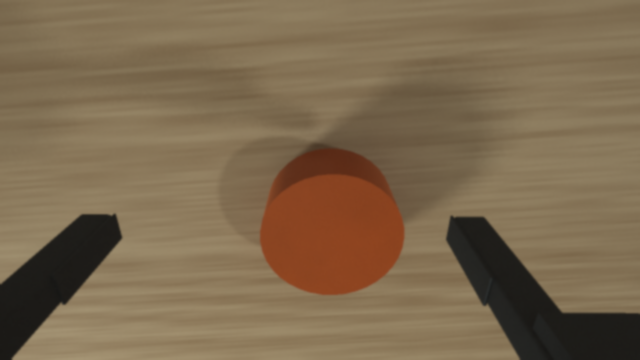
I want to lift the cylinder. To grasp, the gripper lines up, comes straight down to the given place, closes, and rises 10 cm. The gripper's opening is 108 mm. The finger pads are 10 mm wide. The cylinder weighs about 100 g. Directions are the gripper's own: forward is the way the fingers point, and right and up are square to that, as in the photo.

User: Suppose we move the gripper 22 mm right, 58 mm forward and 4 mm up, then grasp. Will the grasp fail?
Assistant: Yes.

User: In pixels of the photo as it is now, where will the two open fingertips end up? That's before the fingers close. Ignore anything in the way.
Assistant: [226, 152] and [454, 154]

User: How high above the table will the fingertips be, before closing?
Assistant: 14 mm
